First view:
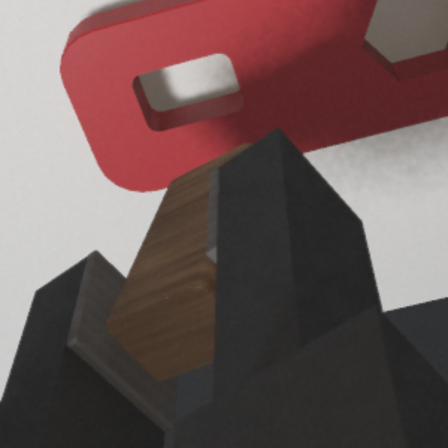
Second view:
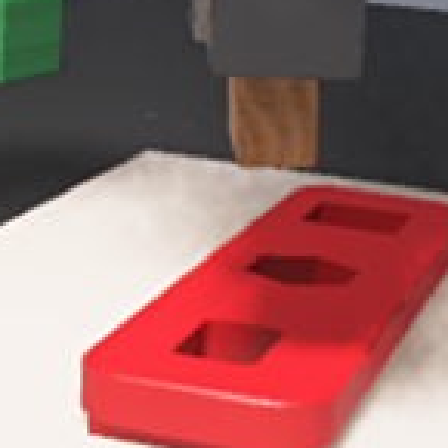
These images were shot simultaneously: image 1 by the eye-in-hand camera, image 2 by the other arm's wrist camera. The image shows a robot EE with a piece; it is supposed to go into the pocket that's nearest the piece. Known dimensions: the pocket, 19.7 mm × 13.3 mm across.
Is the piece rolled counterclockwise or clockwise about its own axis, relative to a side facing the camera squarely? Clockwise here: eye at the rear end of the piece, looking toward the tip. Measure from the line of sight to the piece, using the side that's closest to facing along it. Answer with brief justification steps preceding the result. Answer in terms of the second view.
Across its tip, its midline runs from (232, 142) to (310, 139)
Square to the camera, that would run from (232, 140) to (310, 141)
So it's rolled about 6° counterclockwise
Final answer: Counterclockwise

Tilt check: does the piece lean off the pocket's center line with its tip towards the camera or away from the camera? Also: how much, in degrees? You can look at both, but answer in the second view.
Away, 15 degrees

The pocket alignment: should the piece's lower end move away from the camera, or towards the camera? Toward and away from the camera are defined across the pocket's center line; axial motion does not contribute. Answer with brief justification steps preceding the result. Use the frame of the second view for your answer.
The second view: tip at (271, 140), pocket at (229, 341)
The first view: tip at (229, 188), pocket at (188, 93)
Let g be the gap along the axis, d the offset away from the second view's camera, and s the offset to the right in the second view
s ≈ 3.8 mm
In the second view it looks 30.5 mm out along the axis: 0.95 g + 0.31 d = 30.5
In the first view it looks 7.4 mm across the axis (right is positive): 0.82 d + 0.57 s = 7.4
Solving: g = 30.0 mm, d = 6.4 mm
Final answer: Towards

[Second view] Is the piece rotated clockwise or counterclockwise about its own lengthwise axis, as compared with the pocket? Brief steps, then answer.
Across its tip, its midline runs from (232, 142) to (310, 139)
Matched to the pocket, that would run from (233, 135) to (309, 146)
So it's rolled about 22° counterclockwise
Final answer: Counterclockwise
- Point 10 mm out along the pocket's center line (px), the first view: (186, 121)
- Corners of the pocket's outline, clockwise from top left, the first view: (128, 77), (227, 50), (246, 109), (150, 134)
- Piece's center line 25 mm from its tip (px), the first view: (185, 310)
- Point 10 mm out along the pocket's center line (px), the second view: (234, 278)
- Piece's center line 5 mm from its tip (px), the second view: (271, 110)
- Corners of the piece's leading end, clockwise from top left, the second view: (227, 116), (303, 114), (318, 166), (237, 169)
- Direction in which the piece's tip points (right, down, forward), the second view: [-0.01, 0.82, 0.57]
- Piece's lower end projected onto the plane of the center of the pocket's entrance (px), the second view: (255, 330)
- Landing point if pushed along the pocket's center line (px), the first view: (226, 92)
